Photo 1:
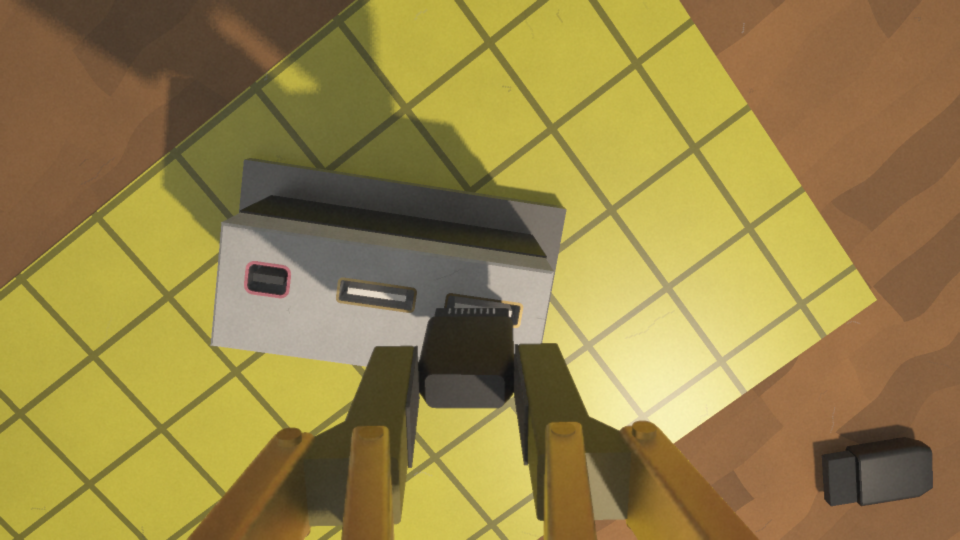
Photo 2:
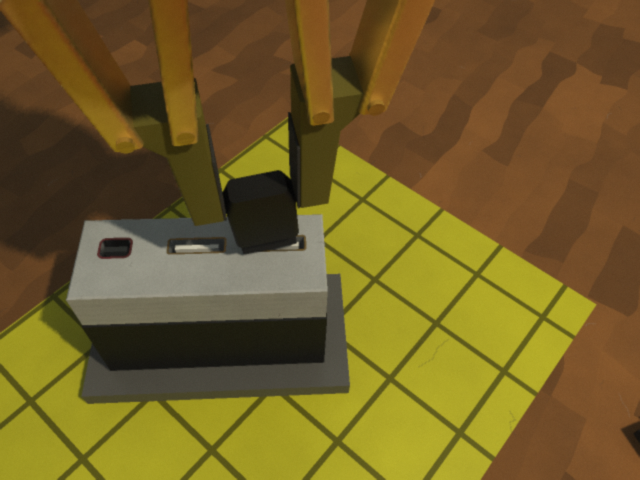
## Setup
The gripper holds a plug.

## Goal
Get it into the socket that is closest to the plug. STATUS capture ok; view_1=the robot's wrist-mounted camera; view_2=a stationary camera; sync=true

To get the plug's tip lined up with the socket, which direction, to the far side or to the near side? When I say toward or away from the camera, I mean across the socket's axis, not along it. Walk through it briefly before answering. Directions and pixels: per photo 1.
Photo 1: tip at (472, 317), socket at (483, 310)
Photo 2: tip at (268, 242), socket at (277, 243)
Let g be the gap along the axis, d the offset away from photo 1's camera, and s the offset to the right in photo 1
s ≈ -3.4 mm
In photo 1 it looks 1.3 mm out along the axis: 0.27 g + 0.96 d + 0.03 s = 1.3
In photo 2 it looks 0.4 mm out along the axis: 0.58 g - 0.79 d + 0.2 s = 0.4
Solving: g = 2.8 mm, d = 0.7 mm
Final answer: near side
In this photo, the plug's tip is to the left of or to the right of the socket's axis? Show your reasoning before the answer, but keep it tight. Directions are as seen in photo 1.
Tip at (472, 317), socket at (483, 310)
Gap along the axis ≈ 2.7 mm
Pushed straight in, it lands at (472, 314)
Its miss has a component of 11.6 px left
Scale that way ≈ 3.42 px/mm
Offset = 11.6 / 3.42 = 3.4 mm
Final answer: left
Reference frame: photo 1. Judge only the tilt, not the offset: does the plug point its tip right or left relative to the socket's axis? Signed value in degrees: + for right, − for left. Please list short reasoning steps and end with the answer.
Tip at (472, 317)
30 mm back along its center line: (467, 367)
If it were straight, that would be at (476, 349)
The difference has a component of 11.2 px left
At about 3.99 px/mm, that's 11.2 / 3.99 = 2.8 mm
Its rear end leans asin(2.8 / 30) = 5° that way, so its tip points right
Final answer: +5
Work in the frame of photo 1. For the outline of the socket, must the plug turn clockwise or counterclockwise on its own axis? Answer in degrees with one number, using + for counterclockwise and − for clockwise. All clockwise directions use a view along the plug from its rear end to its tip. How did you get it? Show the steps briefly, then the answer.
Across its tip, its midline runs from (436, 316) to (508, 317)
Matched to the socket, that would run from (436, 311) to (508, 322)
So it's rolled about 10° counterclockwise
Final answer: -10
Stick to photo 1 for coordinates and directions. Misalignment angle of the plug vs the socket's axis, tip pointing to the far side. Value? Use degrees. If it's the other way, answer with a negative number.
-9
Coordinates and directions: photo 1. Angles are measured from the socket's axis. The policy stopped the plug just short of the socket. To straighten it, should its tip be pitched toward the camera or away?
Its tip should be pitched away from the camera.
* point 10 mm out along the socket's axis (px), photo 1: (484, 320)
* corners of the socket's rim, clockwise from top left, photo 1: (448, 295), (520, 305), (517, 325), (445, 315)
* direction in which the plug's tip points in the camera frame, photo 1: [0.03, -0.36, 0.93]
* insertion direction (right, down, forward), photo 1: [-0.04, -0.21, 0.98]
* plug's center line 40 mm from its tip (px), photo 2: (257, 189)
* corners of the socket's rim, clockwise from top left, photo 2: (249, 237), (304, 236), (304, 249), (249, 250)
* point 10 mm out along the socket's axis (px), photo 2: (276, 228)
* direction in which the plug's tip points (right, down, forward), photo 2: [0.02, 0.44, 0.90]
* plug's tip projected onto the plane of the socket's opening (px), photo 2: (269, 247)
